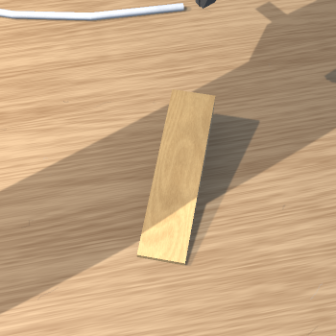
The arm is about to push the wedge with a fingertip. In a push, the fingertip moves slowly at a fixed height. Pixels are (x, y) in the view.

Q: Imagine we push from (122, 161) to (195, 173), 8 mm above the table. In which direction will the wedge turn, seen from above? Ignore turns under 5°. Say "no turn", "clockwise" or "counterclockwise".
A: counterclockwise
